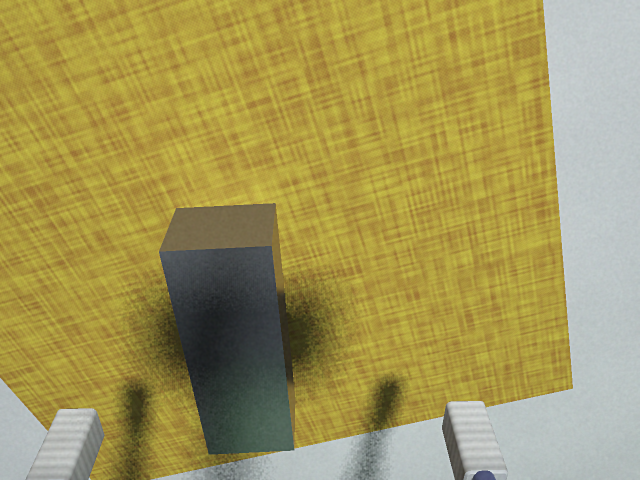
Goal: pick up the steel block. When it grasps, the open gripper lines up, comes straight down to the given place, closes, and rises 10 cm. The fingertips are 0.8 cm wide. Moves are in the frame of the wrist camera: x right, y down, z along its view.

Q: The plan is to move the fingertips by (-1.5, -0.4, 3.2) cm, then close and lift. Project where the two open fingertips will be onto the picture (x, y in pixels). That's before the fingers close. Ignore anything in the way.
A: (94, 377) and (373, 372)

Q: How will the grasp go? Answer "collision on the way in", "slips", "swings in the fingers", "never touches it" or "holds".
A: never touches it
